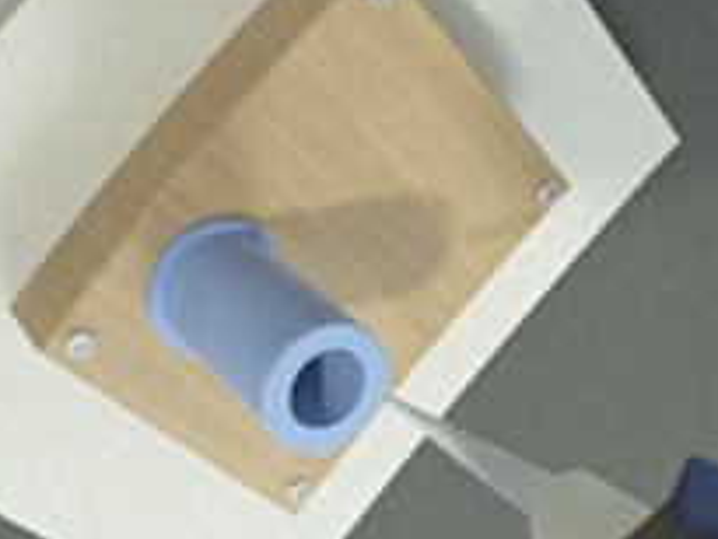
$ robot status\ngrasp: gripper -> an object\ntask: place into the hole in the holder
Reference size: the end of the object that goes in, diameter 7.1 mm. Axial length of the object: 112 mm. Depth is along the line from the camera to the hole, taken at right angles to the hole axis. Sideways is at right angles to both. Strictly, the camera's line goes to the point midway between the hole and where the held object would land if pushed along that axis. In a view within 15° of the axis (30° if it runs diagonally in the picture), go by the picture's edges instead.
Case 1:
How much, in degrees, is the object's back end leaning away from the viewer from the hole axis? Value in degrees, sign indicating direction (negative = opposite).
-3.7
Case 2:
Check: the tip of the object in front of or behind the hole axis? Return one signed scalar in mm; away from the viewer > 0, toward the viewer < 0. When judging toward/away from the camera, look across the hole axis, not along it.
6
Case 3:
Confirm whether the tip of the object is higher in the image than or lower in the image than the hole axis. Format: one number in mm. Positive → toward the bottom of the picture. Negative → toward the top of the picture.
-5
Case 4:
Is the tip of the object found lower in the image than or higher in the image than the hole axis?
Higher
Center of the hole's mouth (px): [327, 389]
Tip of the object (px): [391, 400]
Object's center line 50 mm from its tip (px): [592, 527]
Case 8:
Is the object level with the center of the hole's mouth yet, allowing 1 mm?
No
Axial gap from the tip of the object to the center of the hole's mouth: 7 mm
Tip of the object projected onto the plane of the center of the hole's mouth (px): [371, 383]
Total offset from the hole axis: 8 mm
